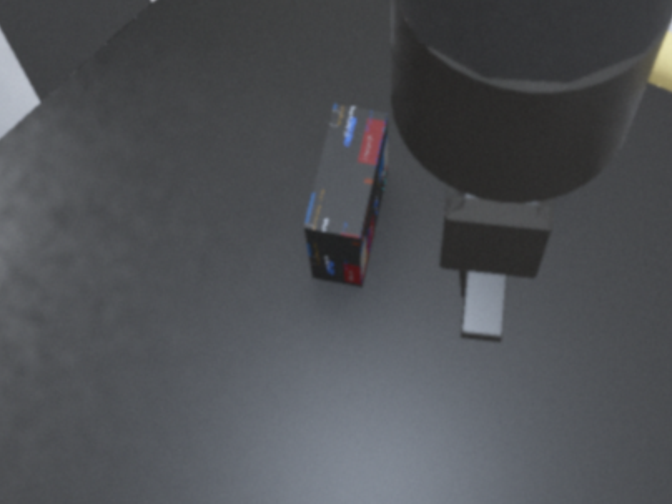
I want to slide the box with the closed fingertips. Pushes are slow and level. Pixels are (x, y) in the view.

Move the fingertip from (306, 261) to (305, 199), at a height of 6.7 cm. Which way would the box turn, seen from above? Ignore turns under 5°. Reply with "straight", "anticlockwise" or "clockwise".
clockwise
